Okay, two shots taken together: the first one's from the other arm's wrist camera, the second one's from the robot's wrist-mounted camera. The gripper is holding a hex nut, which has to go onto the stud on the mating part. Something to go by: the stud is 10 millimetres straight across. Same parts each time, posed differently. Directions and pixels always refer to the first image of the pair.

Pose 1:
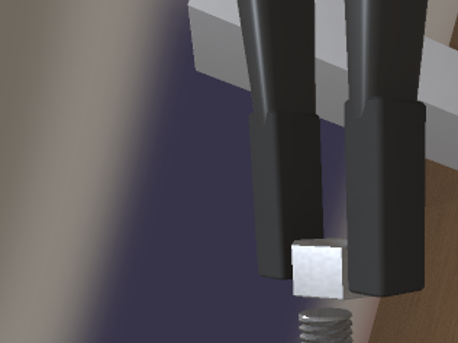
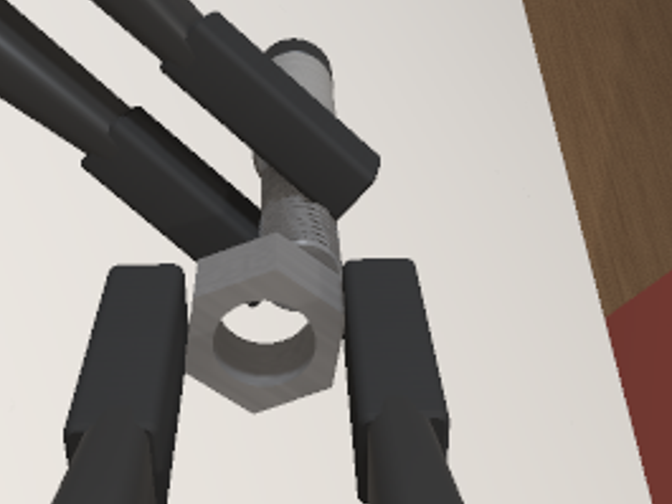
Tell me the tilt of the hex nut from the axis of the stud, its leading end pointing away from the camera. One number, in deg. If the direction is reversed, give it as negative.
0
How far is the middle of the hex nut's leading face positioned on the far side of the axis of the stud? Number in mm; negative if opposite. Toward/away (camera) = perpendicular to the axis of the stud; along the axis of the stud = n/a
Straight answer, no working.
-3

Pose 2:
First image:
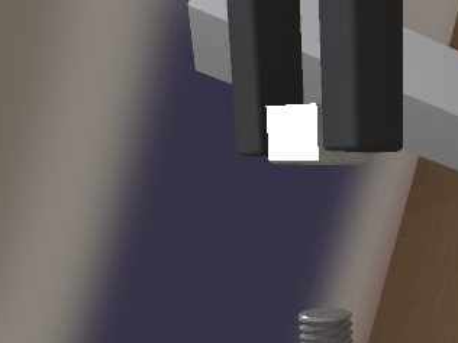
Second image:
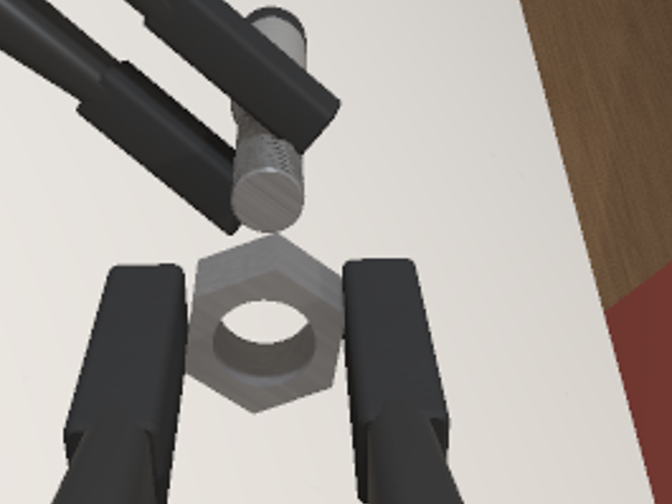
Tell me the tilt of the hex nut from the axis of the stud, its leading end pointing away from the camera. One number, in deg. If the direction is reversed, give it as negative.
0
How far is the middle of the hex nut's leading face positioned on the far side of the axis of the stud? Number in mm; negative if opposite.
0

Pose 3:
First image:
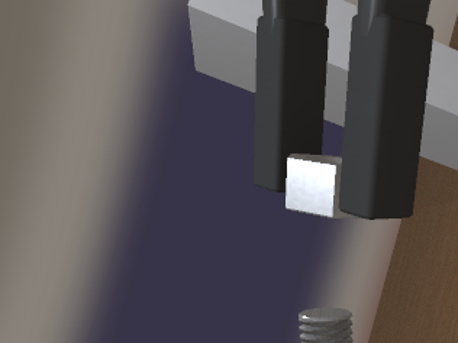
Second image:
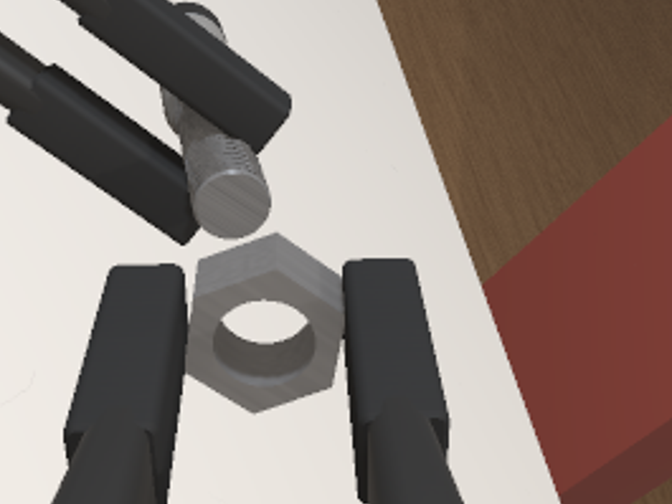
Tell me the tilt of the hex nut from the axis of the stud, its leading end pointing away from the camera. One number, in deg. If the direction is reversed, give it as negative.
7
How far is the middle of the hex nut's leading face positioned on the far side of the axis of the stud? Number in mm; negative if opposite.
3

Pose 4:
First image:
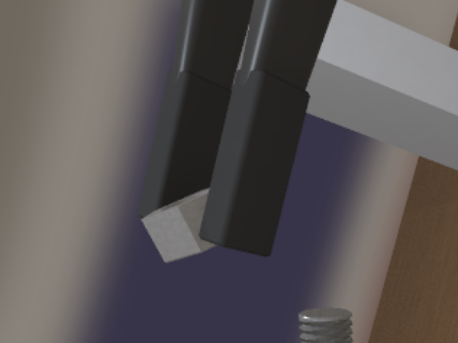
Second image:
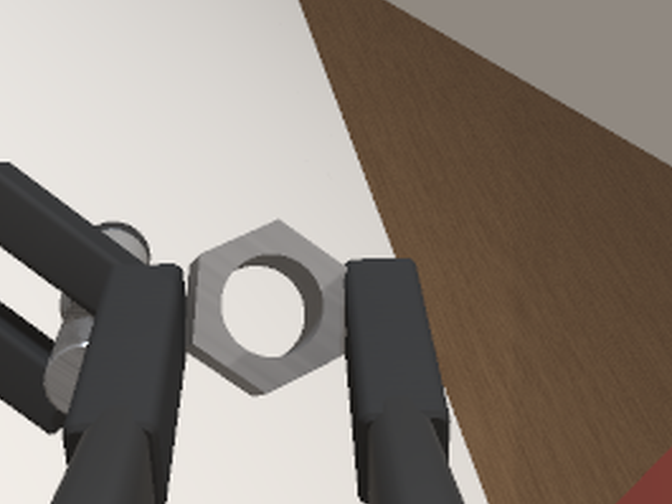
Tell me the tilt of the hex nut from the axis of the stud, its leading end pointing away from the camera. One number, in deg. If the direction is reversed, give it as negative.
5
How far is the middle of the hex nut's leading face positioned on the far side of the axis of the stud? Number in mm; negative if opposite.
11

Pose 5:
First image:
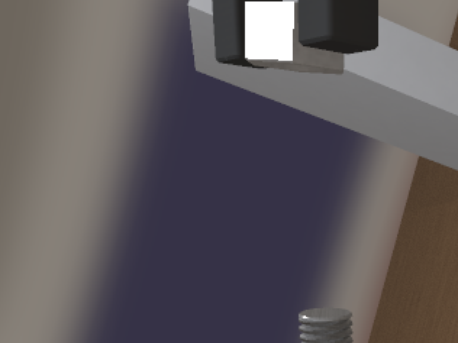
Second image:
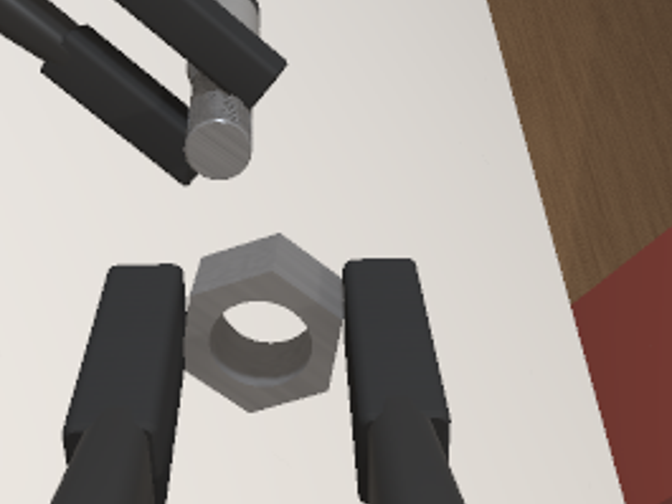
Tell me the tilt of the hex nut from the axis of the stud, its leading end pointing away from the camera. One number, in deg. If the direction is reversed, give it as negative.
5
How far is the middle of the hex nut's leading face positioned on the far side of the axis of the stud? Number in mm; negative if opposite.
6
